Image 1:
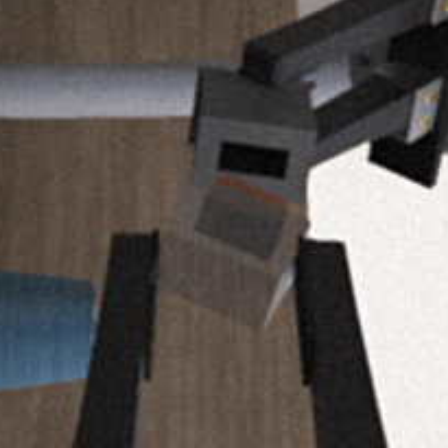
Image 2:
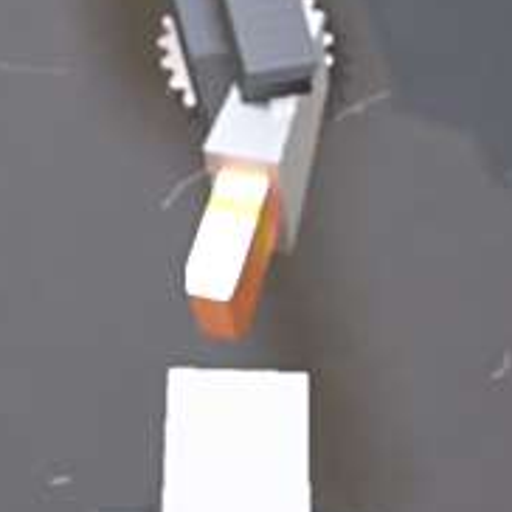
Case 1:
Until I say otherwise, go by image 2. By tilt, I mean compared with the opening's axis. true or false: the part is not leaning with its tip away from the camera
true
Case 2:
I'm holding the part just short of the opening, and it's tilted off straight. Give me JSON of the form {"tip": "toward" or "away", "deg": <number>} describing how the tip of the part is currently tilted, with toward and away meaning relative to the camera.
{"tip": "toward", "deg": 11}
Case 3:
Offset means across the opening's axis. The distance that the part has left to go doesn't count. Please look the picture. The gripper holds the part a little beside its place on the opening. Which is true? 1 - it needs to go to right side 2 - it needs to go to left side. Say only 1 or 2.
1
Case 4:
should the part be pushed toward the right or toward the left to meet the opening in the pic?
toward the right
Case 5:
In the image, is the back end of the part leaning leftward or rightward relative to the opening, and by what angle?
Rightward, 15°
